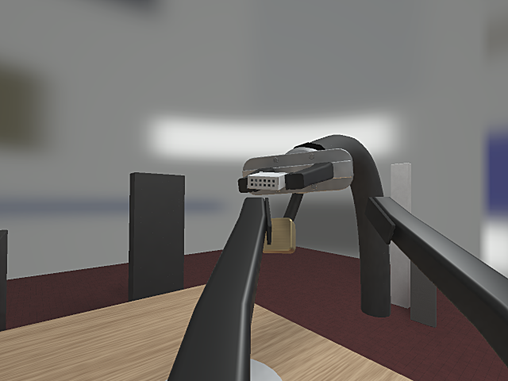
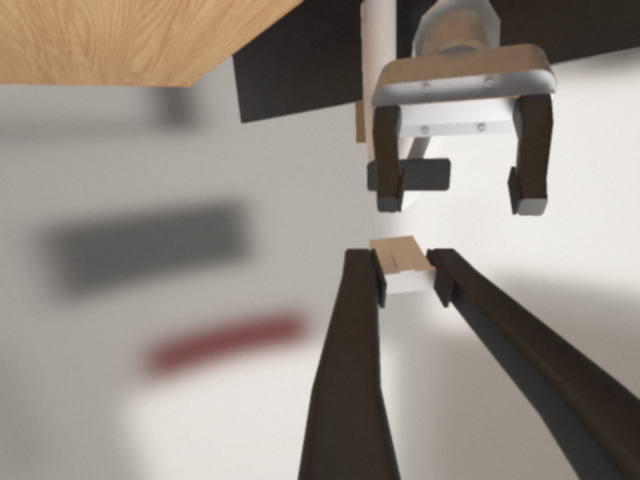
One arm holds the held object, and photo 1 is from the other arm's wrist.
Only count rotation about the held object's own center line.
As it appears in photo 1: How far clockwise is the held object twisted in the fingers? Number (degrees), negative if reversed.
7
